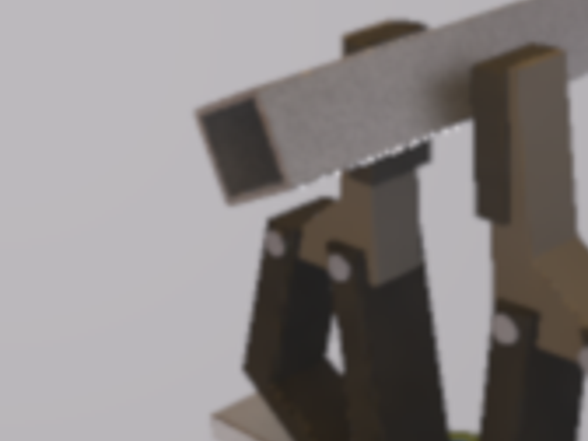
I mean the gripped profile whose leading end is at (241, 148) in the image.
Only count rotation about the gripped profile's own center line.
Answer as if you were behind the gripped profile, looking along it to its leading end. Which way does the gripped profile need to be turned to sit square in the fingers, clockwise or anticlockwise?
anticlockwise
